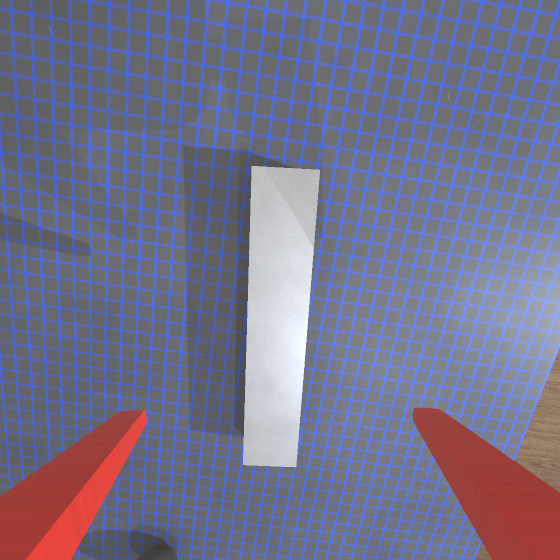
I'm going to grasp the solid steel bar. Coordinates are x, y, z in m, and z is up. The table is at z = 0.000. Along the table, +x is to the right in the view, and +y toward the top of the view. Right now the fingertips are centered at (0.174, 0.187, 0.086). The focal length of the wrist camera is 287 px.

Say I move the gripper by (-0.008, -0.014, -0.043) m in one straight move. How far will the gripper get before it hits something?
All the way
